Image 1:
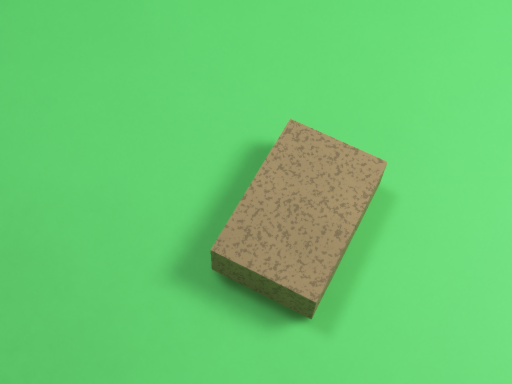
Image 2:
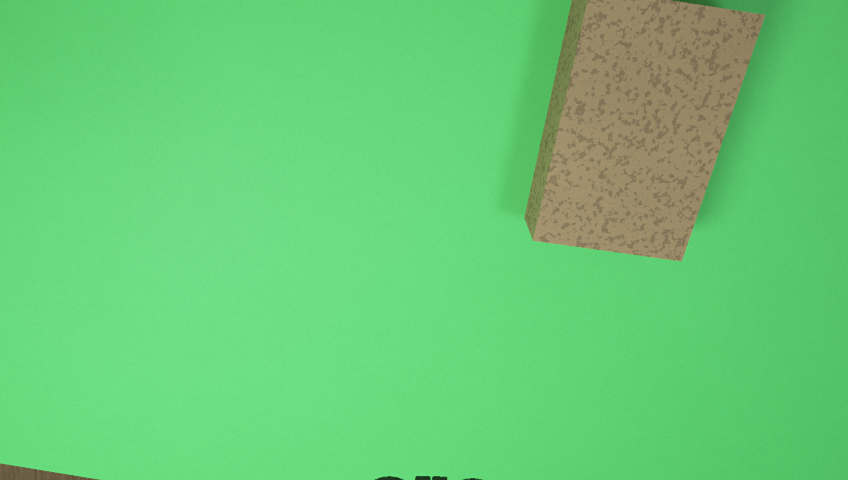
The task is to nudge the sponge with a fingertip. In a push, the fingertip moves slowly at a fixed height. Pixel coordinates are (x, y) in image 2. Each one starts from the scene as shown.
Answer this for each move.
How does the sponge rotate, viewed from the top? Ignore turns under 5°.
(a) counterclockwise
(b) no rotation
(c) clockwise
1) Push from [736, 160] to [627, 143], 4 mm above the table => c
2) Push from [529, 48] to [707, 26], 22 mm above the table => c
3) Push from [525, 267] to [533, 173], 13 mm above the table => c
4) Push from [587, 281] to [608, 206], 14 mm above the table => b
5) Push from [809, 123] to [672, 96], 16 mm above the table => a
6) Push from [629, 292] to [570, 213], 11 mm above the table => c
